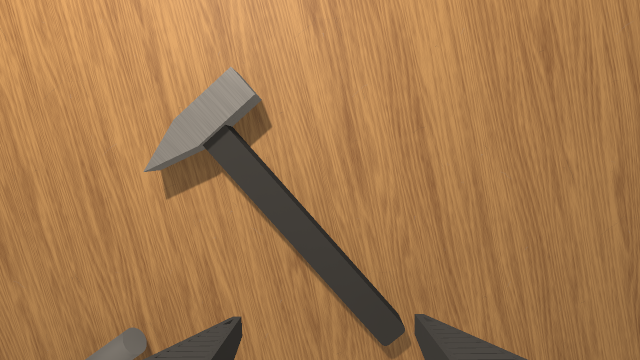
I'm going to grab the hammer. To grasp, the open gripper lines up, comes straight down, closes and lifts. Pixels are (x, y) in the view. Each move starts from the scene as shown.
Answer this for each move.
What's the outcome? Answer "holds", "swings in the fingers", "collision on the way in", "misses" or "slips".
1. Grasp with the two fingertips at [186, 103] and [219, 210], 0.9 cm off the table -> holds
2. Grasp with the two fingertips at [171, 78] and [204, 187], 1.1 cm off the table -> holds
